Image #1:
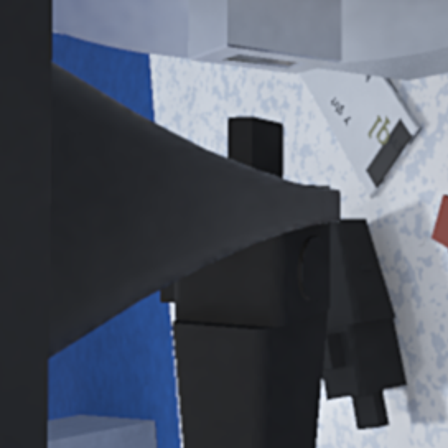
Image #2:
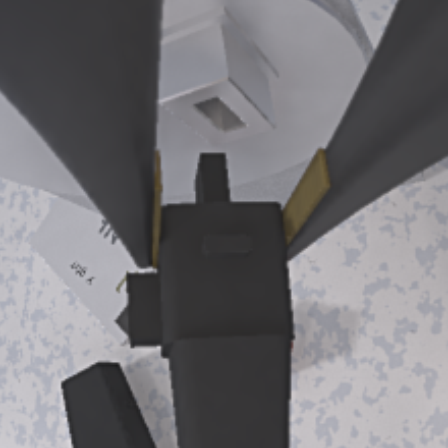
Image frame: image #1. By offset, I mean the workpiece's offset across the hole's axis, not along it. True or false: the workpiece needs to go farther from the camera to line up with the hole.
False
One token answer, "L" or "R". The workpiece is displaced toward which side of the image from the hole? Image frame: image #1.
L
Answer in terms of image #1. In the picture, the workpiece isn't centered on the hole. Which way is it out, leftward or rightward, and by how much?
Leftward, 2 mm
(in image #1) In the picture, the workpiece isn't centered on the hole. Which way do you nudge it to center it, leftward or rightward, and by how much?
Rightward, 2 mm
